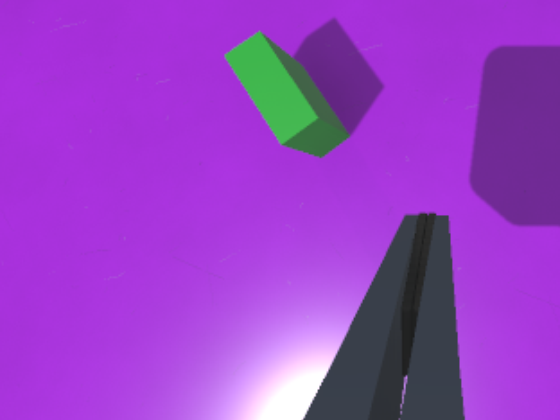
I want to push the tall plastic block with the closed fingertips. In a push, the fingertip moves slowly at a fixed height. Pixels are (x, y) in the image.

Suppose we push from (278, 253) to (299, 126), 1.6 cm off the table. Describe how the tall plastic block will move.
It slides, and turns counterclockwise by about 20° (seen from above).
